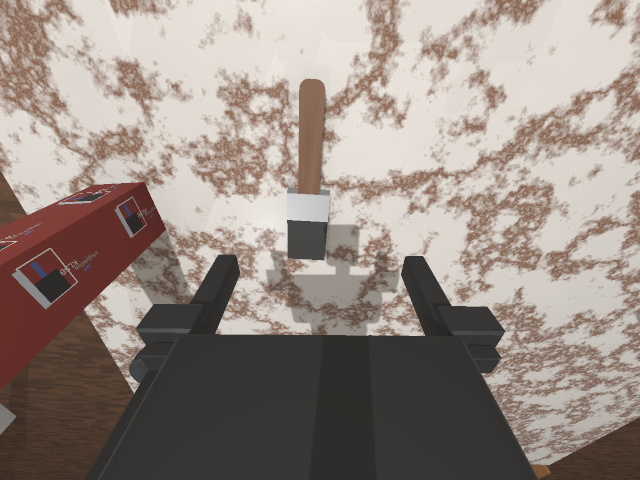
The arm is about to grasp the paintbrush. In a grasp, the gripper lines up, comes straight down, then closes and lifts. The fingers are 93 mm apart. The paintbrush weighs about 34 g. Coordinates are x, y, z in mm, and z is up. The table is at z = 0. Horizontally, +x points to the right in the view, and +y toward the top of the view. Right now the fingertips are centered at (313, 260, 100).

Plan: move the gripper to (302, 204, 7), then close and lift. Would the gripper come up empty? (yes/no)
no

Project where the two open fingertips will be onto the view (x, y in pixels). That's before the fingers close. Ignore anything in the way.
(264, 249) and (356, 249)

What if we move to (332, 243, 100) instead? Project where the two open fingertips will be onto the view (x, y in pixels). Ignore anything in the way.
(275, 285) and (427, 286)

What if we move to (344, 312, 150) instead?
(265, 231) and (592, 234)

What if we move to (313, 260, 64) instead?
(253, 230) and (387, 231)

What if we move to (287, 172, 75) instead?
(236, 325) and (345, 326)

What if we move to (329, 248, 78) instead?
(275, 256) and (413, 257)

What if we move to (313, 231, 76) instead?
(256, 274) and (385, 275)

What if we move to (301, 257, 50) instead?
(242, 224) and (366, 225)

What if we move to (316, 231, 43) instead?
(268, 247) and (380, 248)
